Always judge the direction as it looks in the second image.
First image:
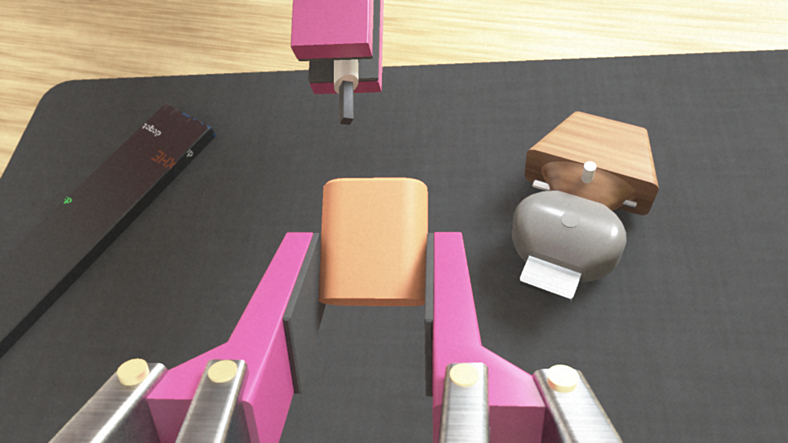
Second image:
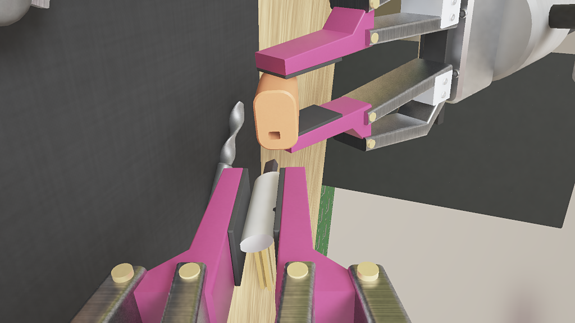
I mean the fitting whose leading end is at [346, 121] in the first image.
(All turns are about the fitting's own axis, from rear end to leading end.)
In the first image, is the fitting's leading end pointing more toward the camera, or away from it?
Toward

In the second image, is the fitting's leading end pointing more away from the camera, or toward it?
Away

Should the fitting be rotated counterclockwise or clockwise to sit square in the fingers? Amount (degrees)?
Clockwise, 25°
